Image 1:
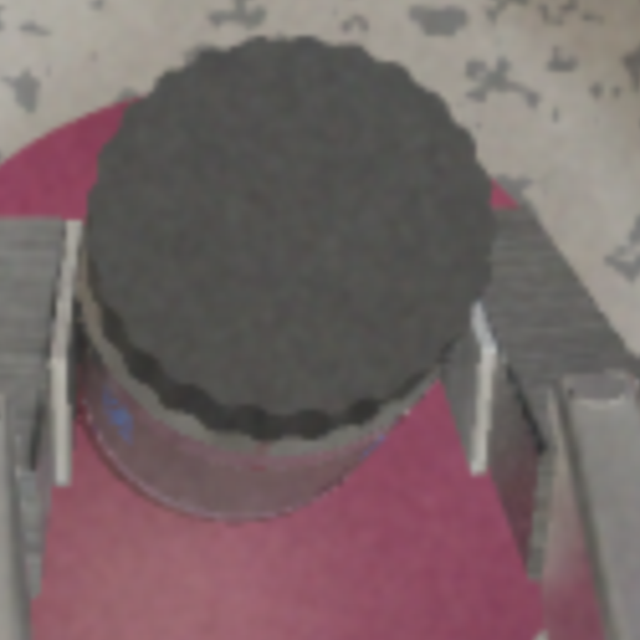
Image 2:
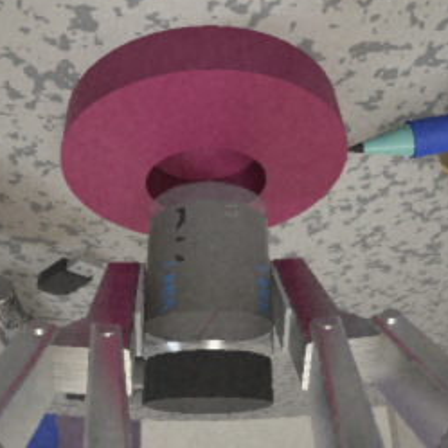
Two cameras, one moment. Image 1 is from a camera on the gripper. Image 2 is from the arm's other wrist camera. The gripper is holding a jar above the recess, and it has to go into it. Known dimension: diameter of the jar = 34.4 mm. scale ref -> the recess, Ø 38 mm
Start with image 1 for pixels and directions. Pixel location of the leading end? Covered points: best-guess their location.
(237, 376)
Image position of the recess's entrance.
(232, 370)
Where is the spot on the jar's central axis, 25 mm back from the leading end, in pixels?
(256, 324)
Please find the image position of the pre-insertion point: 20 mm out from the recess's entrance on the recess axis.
(240, 342)
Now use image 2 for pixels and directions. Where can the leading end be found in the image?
(207, 206)
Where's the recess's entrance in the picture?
(206, 184)
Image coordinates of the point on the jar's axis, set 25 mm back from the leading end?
(208, 283)
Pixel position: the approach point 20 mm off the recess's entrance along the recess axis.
(208, 239)
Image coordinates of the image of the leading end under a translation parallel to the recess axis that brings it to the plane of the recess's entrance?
(206, 180)
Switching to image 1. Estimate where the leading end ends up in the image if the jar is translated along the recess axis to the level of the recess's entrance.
(233, 388)
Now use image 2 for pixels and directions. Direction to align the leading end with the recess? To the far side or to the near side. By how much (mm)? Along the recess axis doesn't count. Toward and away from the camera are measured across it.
Far side, 2.3 mm
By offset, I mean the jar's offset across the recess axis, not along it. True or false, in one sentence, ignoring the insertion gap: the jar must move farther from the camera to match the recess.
True, it must move farther from the camera.
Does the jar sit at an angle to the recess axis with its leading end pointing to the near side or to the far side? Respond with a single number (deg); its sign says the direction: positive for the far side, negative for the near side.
-3
